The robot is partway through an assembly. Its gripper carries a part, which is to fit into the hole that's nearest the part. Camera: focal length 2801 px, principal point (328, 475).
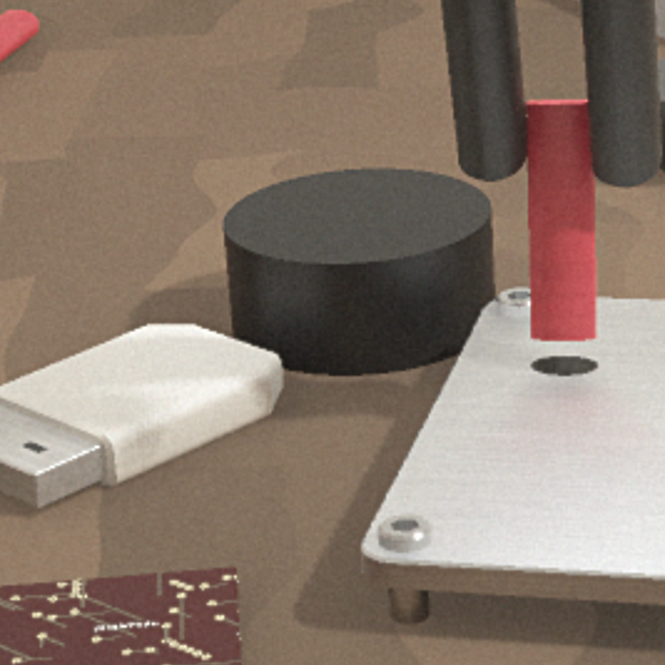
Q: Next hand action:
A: Tilt the part's rear end 13 deg towards the camera, pivoting on its tip. Shift the part 0.8 mm towards the camera. Then guide it straight in.
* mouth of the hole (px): (564, 365)
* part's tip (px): (564, 337)
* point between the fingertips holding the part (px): (560, 162)
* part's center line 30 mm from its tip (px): (559, 121)
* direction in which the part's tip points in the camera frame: [0.04, 0.98, 0.22]
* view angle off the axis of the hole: 66 deg
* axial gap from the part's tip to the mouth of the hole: 3.9 mm
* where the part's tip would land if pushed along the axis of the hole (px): (564, 363)
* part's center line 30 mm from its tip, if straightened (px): (557, 132)
